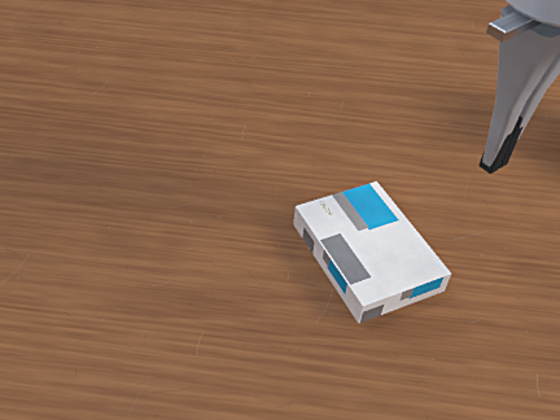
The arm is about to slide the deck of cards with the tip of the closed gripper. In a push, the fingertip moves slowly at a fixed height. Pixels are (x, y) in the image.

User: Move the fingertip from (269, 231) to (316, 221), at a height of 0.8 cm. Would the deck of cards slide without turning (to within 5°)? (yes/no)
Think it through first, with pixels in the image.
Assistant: In the image, it goes mostly right.
The center of mass is at (368, 247).
The push's line passes above the center of mass.
Pushing right, above the center of mass, turns it clockwise.
Answer: no
